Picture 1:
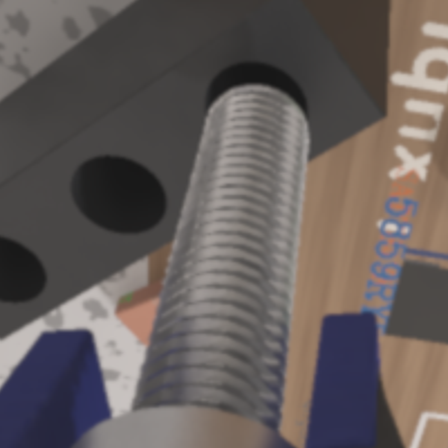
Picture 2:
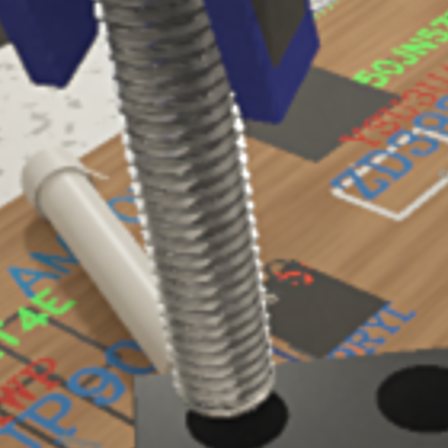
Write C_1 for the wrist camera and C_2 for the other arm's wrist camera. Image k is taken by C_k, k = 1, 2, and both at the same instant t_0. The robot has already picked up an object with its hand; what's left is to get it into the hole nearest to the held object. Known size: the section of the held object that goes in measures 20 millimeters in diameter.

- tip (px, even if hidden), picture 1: (258, 129)
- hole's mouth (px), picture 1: (256, 109)
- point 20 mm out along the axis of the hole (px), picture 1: (243, 164)
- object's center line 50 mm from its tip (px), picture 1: (230, 290)
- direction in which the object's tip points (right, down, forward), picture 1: [0.00, -0.66, 0.75]
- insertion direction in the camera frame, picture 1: [0.03, -0.69, 0.72]
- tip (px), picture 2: (226, 383)
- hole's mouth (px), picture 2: (237, 416)
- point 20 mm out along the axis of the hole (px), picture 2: (230, 339)
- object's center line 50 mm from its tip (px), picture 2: (188, 167)
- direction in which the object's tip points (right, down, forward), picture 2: [0.09, 0.70, 0.71]
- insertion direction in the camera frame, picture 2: [0.04, 0.72, 0.70]
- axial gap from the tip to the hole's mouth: 9 mm
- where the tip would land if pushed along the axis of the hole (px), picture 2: (229, 416)
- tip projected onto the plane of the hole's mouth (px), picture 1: (263, 106)
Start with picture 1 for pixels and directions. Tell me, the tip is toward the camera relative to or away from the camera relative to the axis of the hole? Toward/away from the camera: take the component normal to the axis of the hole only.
toward
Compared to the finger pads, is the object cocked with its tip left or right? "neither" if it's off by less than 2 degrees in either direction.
neither
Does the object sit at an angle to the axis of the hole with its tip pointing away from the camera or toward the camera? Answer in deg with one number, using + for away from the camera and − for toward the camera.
3
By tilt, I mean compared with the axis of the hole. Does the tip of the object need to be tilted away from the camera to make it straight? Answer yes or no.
no
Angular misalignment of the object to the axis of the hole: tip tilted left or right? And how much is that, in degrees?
left, 1 degree
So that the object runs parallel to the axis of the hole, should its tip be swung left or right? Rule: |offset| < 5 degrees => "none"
none
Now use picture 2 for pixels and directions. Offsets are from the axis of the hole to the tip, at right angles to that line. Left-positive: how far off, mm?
2 mm
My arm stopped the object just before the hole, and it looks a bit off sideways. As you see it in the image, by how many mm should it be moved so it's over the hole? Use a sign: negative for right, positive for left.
-2 mm
